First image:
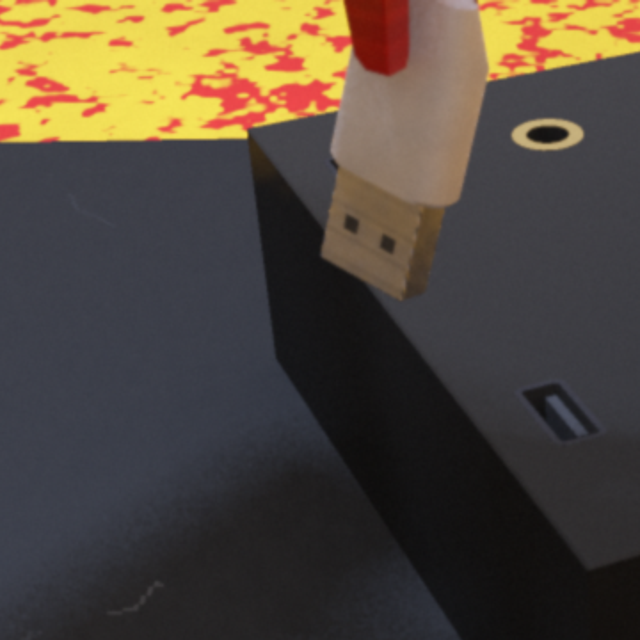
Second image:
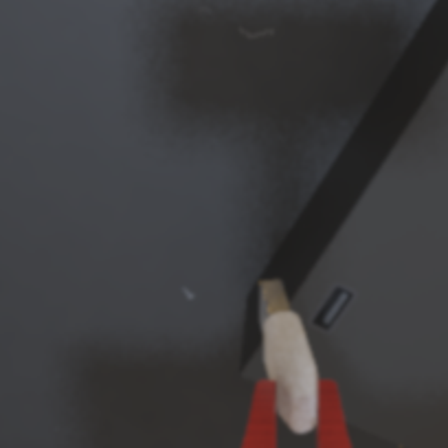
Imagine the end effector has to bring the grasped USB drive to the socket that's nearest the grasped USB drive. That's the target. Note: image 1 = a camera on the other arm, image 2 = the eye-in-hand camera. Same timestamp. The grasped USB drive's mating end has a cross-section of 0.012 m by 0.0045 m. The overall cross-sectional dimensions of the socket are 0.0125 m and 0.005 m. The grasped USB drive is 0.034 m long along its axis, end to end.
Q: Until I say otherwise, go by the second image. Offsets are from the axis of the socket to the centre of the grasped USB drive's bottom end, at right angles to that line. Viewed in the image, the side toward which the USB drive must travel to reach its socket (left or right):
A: Right

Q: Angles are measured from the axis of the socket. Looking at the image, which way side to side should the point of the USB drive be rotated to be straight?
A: Right

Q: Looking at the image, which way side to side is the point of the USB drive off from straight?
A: Left

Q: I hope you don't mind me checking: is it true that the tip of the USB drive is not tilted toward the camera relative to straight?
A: No

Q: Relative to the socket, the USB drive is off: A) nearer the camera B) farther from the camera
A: A

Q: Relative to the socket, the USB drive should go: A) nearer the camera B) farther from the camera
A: B

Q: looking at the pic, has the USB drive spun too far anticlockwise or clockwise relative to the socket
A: anticlockwise
